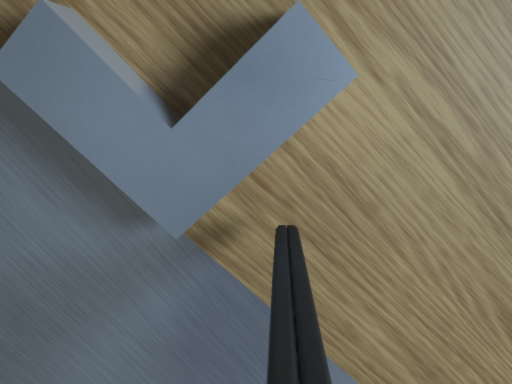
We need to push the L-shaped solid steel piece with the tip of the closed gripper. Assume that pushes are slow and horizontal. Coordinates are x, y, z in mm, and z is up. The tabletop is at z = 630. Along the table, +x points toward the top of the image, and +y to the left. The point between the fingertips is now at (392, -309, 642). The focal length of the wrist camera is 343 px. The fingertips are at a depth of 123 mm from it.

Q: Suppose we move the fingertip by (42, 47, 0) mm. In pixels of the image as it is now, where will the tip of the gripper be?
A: (142, 108)

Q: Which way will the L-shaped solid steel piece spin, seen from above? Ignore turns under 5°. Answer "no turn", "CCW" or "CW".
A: CW

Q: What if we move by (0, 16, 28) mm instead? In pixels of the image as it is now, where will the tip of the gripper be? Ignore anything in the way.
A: (238, 269)

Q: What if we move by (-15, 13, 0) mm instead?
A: (251, 265)

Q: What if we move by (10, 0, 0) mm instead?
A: (287, 202)

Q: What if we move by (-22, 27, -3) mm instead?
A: (215, 276)

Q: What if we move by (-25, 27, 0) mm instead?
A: (213, 287)
